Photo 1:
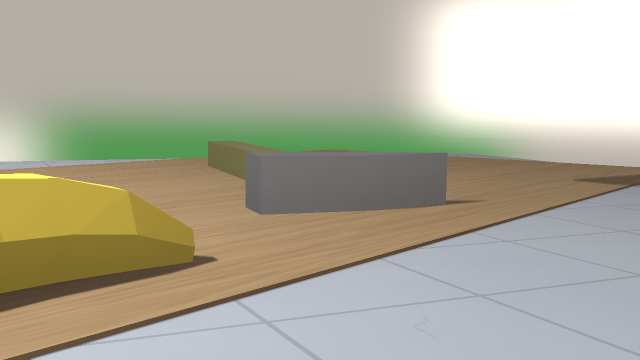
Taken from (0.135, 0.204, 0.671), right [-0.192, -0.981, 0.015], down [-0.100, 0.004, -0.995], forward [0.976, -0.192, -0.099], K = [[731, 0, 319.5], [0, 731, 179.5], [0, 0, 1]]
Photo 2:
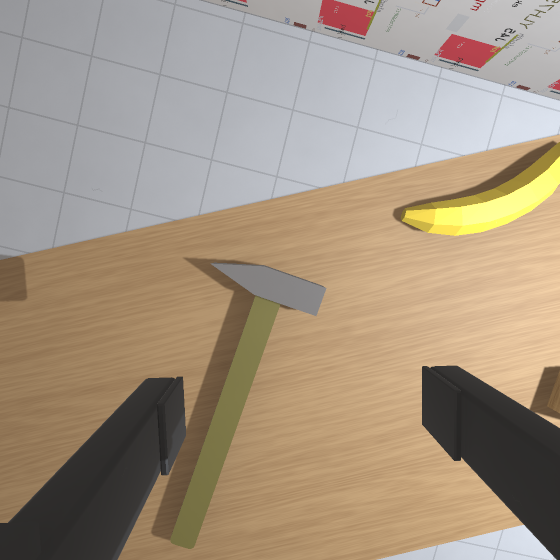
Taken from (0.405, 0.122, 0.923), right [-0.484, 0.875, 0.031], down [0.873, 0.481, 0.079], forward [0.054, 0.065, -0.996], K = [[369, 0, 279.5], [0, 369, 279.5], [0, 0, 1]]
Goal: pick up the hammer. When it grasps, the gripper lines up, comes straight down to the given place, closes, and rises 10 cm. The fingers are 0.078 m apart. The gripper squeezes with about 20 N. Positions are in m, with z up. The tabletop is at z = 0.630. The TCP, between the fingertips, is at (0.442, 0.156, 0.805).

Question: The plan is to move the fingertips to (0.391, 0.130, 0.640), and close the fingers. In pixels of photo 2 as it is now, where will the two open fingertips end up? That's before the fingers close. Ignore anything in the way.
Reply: (234, 241) and (336, 238)

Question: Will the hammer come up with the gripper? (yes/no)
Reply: no

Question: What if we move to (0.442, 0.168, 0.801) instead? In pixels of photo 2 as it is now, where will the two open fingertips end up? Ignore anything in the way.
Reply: (219, 416) and (445, 406)

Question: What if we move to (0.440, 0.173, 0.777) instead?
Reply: (240, 389) and (431, 381)
